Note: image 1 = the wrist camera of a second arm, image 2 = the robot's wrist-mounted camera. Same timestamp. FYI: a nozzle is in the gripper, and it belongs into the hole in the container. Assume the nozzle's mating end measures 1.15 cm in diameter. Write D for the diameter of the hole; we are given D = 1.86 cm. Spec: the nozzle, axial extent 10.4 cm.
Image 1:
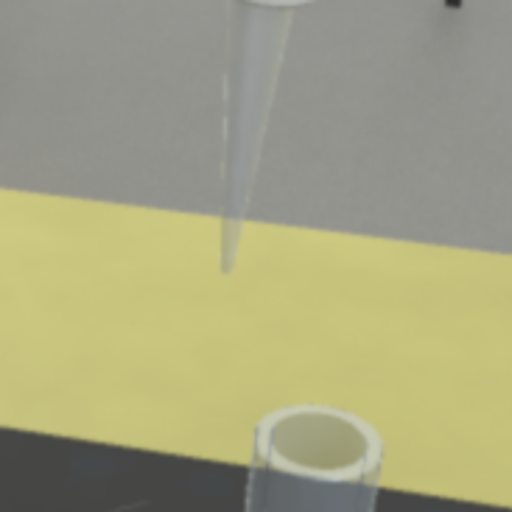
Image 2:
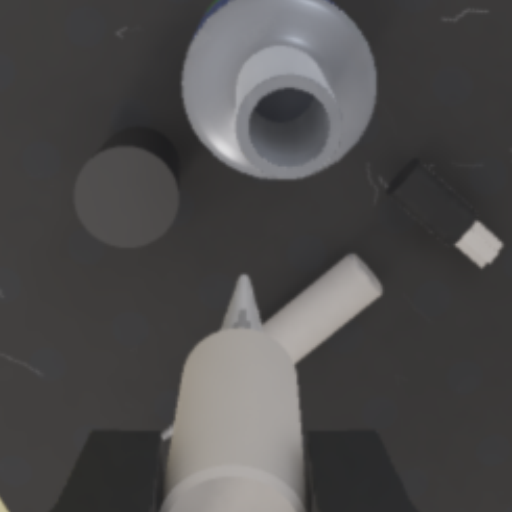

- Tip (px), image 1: [225, 270]
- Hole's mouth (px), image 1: [319, 440]
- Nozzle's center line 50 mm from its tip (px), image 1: [259, 13]
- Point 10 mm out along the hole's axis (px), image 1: [325, 396]
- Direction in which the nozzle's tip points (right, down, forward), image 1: [-0.17, 0.75, 0.64]
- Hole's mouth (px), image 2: [289, 127]
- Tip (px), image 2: [244, 280]
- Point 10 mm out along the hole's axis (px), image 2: [291, 136]
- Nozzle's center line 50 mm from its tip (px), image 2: [240, 369]
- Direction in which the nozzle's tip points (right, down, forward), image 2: [0.02, -0.33, 0.94]
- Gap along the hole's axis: 20.4 mm
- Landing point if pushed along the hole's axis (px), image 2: [244, 251]
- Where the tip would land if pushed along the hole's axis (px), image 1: [217, 361]

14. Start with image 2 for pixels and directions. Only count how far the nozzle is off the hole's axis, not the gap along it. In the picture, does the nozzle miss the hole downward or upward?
It misses downward in the picture.

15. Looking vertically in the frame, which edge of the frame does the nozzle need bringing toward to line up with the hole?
The top edge

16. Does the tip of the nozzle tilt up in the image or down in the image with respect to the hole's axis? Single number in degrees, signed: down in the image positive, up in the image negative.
2

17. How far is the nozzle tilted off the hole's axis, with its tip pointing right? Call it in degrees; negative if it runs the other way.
1
